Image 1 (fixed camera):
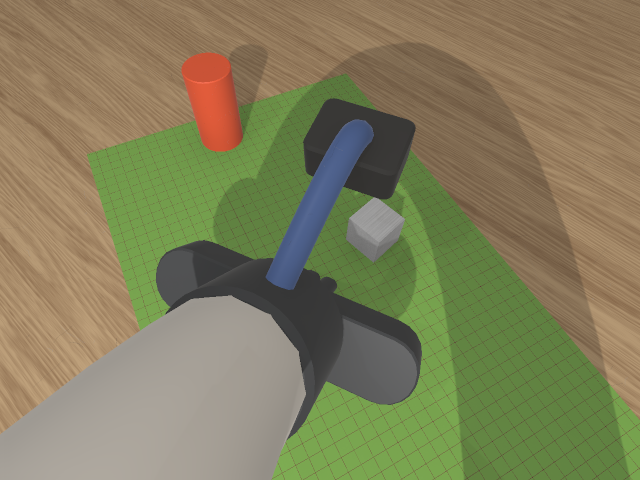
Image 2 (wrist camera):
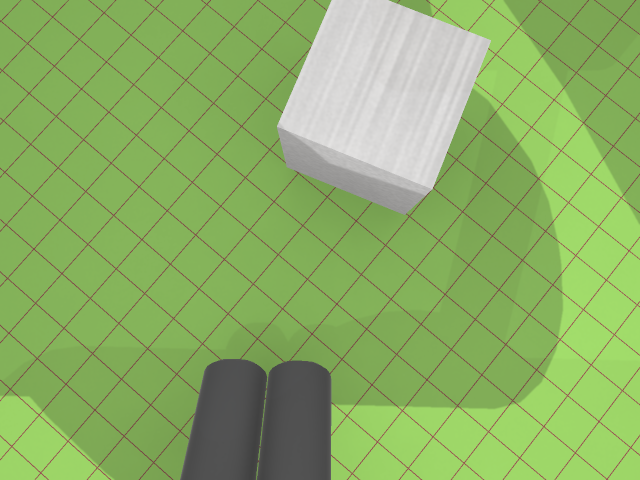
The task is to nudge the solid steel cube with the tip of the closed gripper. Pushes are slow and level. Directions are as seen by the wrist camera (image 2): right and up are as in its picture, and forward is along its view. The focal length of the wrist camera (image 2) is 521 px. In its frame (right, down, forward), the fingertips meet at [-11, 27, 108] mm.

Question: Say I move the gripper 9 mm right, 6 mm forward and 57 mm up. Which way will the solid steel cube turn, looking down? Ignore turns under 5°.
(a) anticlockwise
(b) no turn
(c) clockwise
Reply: c
